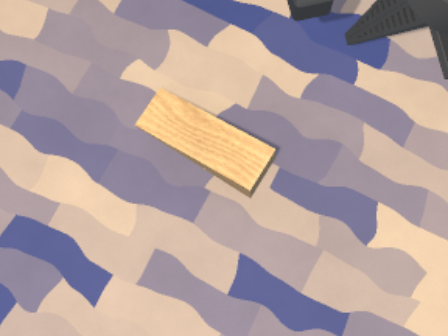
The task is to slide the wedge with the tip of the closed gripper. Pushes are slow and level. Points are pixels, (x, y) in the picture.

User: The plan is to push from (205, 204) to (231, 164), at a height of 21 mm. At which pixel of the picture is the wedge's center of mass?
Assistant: (220, 149)

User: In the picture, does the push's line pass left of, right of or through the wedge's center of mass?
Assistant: Right of it

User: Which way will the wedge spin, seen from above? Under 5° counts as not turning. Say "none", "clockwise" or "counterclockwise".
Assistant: counterclockwise
